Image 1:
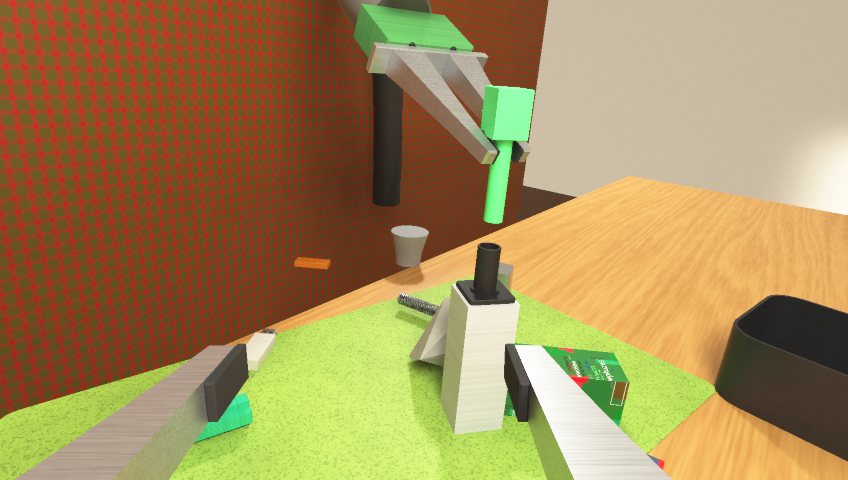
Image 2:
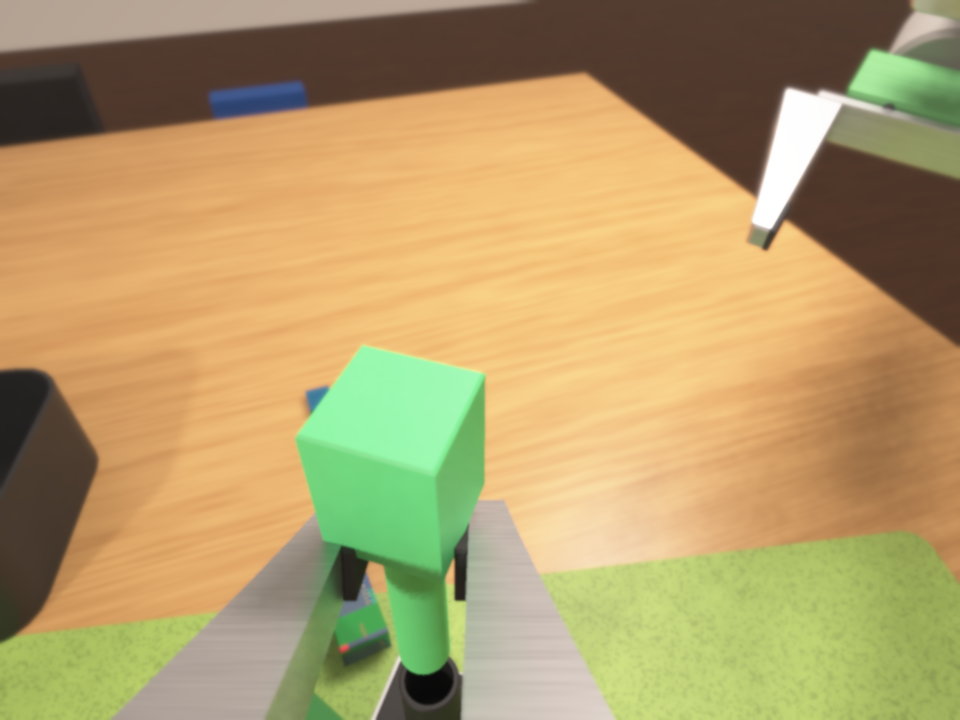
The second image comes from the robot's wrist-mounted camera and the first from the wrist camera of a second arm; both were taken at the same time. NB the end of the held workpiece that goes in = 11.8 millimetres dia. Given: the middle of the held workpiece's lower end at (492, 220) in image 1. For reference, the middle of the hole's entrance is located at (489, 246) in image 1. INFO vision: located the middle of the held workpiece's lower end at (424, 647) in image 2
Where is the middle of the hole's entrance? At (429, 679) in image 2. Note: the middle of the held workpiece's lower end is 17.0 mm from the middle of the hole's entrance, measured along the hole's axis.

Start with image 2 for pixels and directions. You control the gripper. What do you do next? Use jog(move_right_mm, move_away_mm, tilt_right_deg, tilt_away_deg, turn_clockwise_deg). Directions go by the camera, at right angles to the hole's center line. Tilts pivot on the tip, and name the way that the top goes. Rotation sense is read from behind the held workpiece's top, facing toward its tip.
jog(0.2, 0.0, 0, 0, 0)
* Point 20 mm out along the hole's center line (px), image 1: (493, 215)
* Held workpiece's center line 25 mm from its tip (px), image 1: (497, 181)
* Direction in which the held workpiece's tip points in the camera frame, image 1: [-0.07, 0.94, 0.34]
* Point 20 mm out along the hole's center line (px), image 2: (424, 641)
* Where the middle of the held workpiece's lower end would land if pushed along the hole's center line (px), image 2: (428, 679)
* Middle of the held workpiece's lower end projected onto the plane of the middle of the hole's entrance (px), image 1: (489, 246)
